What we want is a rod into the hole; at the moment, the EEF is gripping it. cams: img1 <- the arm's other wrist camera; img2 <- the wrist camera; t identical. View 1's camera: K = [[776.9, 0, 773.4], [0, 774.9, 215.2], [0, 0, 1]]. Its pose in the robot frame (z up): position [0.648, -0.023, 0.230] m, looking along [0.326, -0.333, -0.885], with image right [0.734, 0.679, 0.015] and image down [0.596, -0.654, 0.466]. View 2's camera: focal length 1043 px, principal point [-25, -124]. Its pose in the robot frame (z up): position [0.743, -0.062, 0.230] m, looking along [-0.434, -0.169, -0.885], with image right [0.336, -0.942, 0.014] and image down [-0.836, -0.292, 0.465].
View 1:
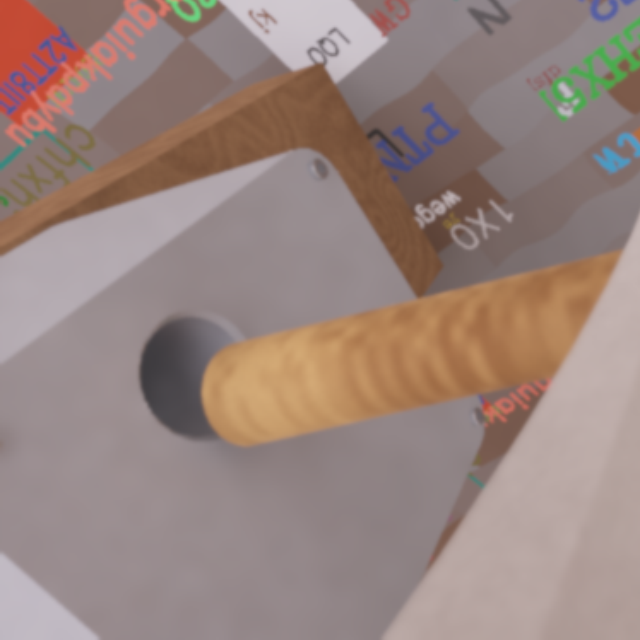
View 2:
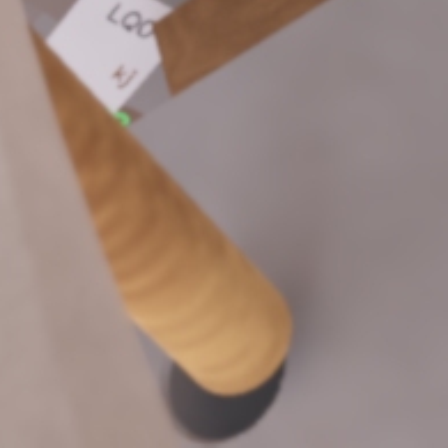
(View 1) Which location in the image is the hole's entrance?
[203, 374]

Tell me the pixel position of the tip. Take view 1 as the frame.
[247, 393]

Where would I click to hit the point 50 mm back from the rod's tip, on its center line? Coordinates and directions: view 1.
[554, 321]

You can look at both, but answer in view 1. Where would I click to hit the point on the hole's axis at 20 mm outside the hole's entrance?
[320, 341]

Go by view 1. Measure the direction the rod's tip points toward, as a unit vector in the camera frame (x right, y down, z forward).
[-0.97, 0.23, 0.11]

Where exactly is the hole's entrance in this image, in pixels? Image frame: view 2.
[220, 367]

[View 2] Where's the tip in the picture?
[237, 334]

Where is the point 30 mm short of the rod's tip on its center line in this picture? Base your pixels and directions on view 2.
[108, 204]

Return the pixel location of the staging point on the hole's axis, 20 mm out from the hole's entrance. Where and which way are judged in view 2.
[133, 289]

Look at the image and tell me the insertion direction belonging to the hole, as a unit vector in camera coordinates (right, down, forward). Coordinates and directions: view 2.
[0.65, 0.67, 0.36]

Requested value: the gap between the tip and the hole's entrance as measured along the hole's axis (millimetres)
3.9 mm

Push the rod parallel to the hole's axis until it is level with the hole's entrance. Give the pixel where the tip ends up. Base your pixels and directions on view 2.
[253, 349]

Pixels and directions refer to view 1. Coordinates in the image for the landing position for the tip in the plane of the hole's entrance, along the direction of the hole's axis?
[224, 399]

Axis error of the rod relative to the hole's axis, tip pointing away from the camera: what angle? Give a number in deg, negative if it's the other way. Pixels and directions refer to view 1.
-1

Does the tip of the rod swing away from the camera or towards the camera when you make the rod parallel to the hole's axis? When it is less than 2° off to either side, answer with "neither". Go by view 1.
neither

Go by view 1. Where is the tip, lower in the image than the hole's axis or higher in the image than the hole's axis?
lower

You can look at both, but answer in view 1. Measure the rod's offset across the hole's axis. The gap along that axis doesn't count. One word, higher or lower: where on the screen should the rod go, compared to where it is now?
higher

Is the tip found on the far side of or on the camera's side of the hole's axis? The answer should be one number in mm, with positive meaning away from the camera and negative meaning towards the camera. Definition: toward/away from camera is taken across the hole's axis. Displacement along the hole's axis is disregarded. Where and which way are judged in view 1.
2.6

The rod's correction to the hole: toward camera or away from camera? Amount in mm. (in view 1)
Toward camera, 2.6 mm.
